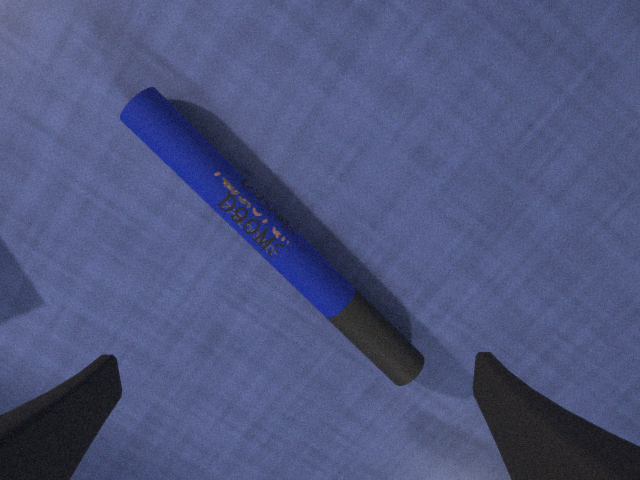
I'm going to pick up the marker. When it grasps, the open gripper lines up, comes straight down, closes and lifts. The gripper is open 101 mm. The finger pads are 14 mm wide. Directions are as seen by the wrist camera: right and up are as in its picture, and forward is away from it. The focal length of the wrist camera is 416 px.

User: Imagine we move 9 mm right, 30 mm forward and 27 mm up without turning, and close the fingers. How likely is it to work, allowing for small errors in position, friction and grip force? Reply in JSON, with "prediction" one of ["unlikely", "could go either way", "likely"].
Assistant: {"prediction": "unlikely"}
